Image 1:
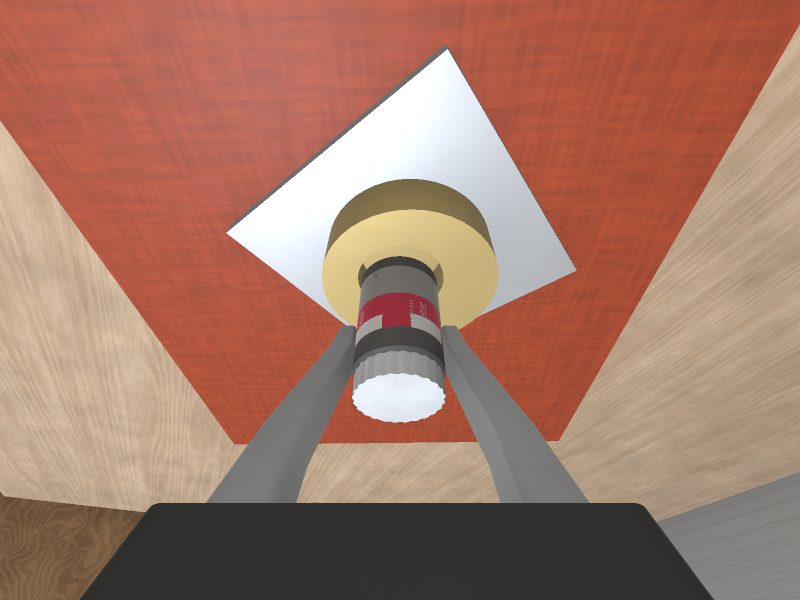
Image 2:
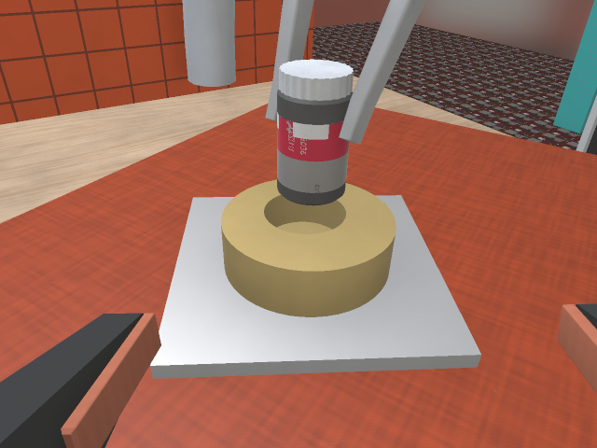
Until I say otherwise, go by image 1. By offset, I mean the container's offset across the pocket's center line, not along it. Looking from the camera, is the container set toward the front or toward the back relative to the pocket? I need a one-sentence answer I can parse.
It is set toward the front.
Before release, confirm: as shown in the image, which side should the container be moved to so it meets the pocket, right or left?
Right
